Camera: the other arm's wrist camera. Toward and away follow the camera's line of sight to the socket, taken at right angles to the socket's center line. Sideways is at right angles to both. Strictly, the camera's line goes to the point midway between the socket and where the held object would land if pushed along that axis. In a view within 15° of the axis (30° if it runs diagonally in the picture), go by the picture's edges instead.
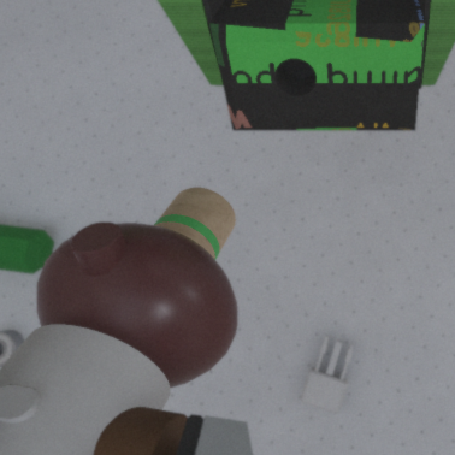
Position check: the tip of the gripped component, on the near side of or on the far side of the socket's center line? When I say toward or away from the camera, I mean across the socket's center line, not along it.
Near side
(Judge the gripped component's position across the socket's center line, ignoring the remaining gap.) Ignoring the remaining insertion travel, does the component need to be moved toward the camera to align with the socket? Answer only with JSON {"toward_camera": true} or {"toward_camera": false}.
{"toward_camera": false}
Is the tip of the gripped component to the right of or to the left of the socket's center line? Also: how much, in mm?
Left, 6.5 mm
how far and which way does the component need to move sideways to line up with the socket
6.5 mm right
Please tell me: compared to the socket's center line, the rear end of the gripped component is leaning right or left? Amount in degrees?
Left, 10°
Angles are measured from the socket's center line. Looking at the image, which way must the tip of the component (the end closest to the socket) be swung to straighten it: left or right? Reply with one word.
left
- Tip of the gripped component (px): (206, 210)
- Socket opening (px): (295, 77)
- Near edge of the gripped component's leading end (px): (211, 189)
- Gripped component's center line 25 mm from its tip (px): (60, 429)
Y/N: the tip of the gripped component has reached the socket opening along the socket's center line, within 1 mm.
No
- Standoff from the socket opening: 39.8 mm
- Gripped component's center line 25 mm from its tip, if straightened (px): (119, 442)
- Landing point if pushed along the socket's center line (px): (263, 60)
